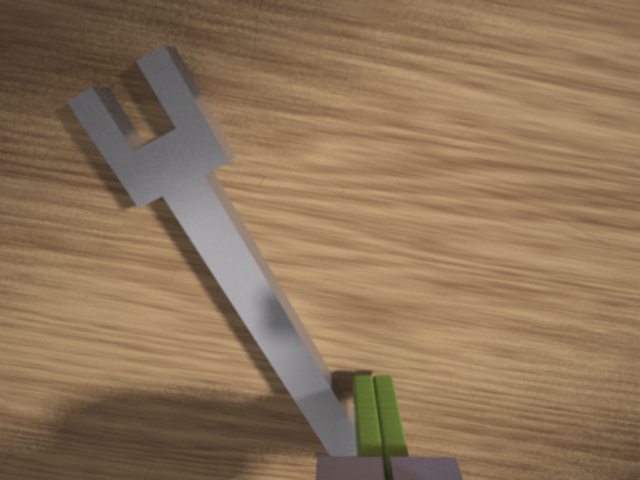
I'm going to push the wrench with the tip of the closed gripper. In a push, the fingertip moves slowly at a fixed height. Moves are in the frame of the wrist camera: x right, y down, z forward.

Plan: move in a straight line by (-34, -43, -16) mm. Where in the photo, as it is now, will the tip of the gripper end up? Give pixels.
(265, 263)

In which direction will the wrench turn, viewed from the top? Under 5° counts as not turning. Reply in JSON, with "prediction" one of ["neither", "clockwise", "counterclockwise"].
{"prediction": "neither"}

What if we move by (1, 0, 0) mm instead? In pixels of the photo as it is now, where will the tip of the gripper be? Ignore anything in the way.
(373, 384)
